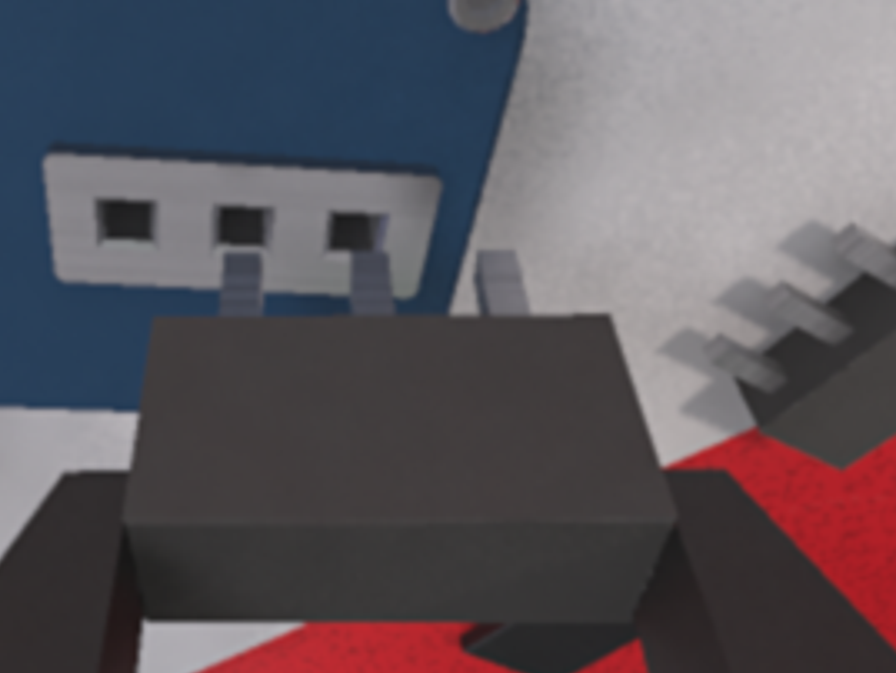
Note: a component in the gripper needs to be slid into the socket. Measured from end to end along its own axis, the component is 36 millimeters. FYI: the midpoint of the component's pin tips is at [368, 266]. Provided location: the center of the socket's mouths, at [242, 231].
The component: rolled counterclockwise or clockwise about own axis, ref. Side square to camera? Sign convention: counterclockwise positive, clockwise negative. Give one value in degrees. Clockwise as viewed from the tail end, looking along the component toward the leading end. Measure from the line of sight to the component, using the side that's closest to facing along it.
-6
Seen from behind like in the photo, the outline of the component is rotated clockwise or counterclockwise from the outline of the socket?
counterclockwise
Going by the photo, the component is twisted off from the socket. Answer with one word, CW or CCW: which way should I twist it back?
CW
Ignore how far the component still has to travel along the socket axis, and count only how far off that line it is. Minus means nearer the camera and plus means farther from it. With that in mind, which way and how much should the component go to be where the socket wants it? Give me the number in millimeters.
+2 mm
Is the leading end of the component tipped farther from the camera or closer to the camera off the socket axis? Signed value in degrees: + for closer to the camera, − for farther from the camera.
-1
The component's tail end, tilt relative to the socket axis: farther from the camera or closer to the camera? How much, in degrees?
Closer, 1°
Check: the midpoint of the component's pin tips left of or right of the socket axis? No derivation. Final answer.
Right
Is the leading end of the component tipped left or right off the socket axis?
Right
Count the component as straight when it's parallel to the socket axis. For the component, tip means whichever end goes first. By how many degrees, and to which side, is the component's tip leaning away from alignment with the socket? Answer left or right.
2 degrees, right
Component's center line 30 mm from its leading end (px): [387, 514]
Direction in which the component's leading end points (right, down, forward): [0.01, -0.73, 0.68]
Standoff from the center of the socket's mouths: 10 mm
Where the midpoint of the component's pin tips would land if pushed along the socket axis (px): [360, 203]
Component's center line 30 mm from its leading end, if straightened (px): [402, 516]
